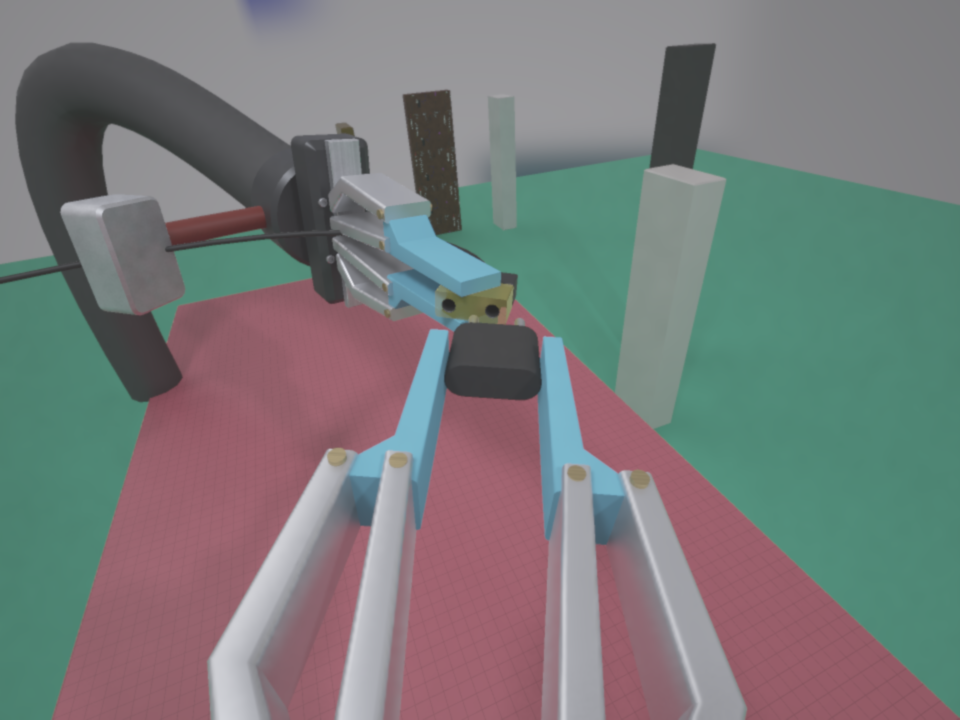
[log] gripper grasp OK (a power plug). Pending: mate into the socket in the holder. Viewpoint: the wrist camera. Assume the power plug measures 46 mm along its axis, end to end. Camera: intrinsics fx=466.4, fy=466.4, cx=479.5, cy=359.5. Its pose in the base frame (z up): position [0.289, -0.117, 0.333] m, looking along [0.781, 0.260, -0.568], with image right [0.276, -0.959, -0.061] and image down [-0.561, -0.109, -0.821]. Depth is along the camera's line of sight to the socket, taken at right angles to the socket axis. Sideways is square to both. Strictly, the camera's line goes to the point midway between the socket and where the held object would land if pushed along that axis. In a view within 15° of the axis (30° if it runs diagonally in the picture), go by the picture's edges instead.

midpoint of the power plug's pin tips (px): (496, 320)
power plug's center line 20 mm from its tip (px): (495, 344)
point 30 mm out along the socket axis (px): (451, 342)
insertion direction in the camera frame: [0.22, -0.51, 0.83]
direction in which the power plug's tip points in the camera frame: [0.06, -0.53, 0.85]
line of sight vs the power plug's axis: 27 degrees
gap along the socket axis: 3.0 mm
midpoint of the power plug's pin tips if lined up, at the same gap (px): (468, 311)
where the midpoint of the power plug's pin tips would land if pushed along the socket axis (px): (498, 317)
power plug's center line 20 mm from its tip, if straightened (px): (486, 343)

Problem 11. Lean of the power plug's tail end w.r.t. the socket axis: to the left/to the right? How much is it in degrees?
8 degrees right

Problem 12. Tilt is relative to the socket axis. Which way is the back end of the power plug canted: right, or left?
It's canted right.

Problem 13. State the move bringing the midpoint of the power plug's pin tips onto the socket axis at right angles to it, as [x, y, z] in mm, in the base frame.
[-0.5, 11.8, 3.6]

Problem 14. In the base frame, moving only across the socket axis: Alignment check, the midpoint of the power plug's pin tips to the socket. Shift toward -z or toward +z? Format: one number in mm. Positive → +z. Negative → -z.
+3.6

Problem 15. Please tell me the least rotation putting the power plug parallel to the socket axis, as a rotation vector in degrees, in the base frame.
[-1, 1, -9]
